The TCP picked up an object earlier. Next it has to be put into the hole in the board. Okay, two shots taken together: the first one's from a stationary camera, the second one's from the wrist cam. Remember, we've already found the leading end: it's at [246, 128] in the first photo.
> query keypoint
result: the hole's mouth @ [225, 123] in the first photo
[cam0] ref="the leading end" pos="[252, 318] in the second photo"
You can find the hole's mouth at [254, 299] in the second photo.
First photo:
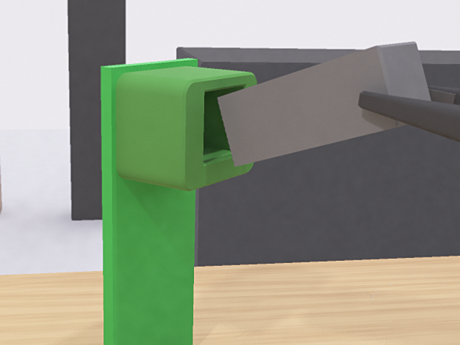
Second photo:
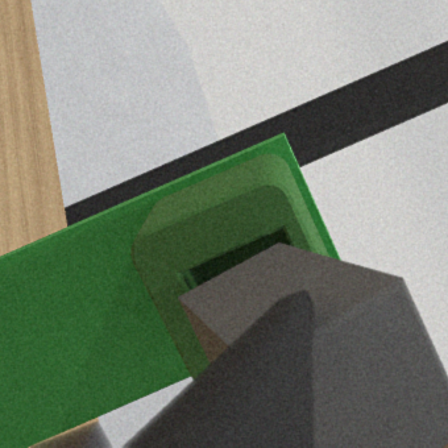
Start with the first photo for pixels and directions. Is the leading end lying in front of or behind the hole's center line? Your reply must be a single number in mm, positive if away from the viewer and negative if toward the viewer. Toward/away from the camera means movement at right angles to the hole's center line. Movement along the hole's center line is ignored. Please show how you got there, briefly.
The first photo: leading end at [246, 128], hole at [225, 123]
The second photo: leading end at [252, 318], hole at [254, 299]
Let g be the gap along the axis, d the offset away from the first photo's camera, and s the offset downward in the first photo
s ≈ 0.5 mm
In the first photo it looks 9.4 mm out along the axis: 0.84 g + 0.55 d = 9.4
In the second photo it looks 5.1 mm out along the axis: 0.38 g + 0.89 d + 0.26 s = 5.1
Solving: g = 10.5 mm, d = 1.1 mm
Answer: 1.1

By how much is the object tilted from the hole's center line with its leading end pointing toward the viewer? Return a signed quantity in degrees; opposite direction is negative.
-10

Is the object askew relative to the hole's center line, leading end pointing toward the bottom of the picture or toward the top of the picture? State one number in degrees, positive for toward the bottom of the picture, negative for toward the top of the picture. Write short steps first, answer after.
Leading end at [246, 128]
50 mm back along its center line: [338, 101]
If it were straight, that would be at [347, 142]
The difference has a component of 38.3 px toward the top of the picture
At about 2.45 px/mm, that's 38.3 / 2.45 = 15.6 mm
Its tail end leans asin(15.6 / 50) = 18° that way, so its leading end points toward the bottom of the picture
Answer: 18

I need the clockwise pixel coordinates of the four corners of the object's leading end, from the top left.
[217, 100], [257, 94], [272, 153], [233, 164]

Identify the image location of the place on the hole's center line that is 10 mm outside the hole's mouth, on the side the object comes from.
[243, 126]

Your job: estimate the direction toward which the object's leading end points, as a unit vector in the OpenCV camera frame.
[-0.73, 0.18, 0.66]

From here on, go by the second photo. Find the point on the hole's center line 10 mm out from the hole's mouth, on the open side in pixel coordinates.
[253, 313]

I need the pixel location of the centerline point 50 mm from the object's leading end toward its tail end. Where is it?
[310, 359]

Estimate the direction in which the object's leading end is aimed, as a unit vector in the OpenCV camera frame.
[-0.35, 0.06, 0.94]

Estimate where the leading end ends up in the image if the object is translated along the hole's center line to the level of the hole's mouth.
[253, 303]

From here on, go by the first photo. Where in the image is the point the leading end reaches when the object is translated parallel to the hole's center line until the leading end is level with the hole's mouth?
[226, 125]
